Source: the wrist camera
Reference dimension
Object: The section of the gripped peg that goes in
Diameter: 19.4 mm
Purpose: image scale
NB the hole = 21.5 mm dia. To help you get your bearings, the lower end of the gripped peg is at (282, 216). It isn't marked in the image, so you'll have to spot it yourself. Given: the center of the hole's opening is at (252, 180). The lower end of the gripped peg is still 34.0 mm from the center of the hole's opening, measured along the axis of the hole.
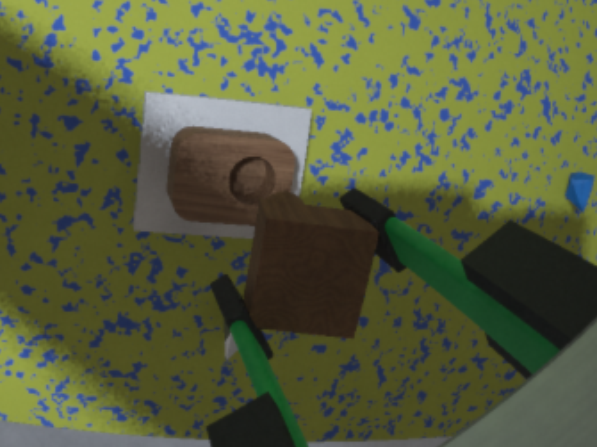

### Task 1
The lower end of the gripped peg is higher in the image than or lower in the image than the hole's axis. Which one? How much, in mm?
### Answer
Lower, 5.7 mm
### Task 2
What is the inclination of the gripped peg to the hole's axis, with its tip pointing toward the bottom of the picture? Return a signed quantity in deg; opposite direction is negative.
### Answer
+2
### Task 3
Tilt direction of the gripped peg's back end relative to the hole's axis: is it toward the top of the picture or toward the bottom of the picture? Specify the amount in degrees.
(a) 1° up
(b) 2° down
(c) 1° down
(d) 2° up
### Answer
d
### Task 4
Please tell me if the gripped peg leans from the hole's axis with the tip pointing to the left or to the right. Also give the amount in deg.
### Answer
Right, 11°
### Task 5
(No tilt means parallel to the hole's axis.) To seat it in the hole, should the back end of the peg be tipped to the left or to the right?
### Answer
right
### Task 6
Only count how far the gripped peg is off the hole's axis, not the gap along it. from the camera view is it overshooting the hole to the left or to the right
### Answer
to the right
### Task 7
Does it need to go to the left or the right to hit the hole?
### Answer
left
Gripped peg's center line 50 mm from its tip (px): (302, 258)
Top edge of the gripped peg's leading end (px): (285, 191)
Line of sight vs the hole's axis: 20°
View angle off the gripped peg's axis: 16°
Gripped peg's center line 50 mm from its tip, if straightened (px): (330, 264)
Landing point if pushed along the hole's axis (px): (259, 193)
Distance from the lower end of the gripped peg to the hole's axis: 6.8 mm
